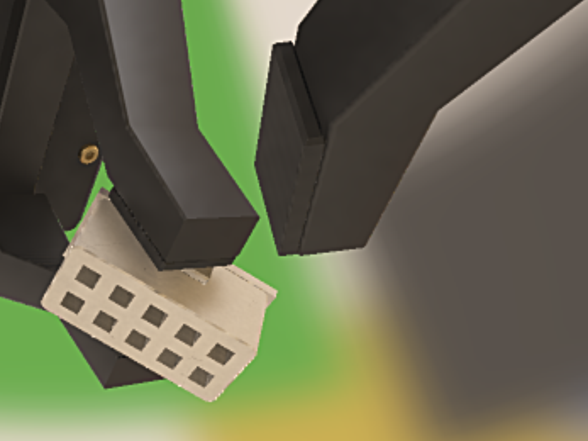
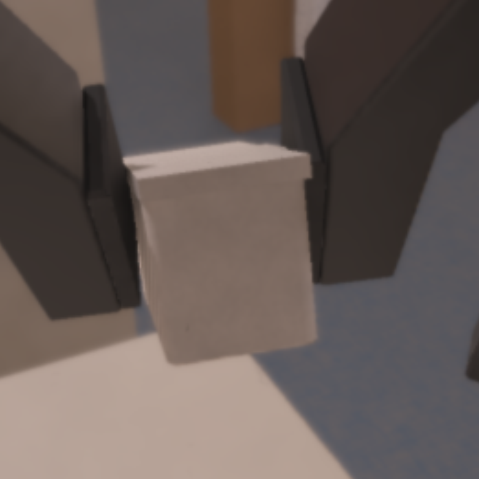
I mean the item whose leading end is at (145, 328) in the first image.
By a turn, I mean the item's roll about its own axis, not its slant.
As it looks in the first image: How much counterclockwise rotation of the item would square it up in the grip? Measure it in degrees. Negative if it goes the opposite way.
7.5

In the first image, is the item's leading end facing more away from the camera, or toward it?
toward
